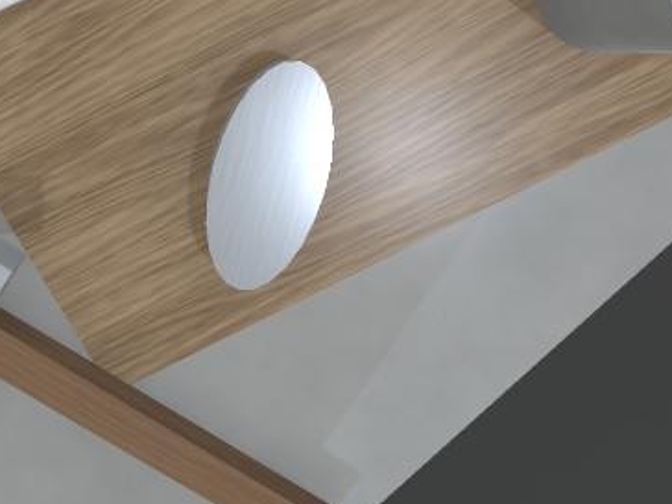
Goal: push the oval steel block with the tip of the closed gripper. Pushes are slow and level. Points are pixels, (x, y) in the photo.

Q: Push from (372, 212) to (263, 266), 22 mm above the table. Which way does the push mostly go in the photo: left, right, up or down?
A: left

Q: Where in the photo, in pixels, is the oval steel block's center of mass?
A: (266, 174)

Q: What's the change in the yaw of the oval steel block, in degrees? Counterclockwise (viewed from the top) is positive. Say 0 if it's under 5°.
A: -16
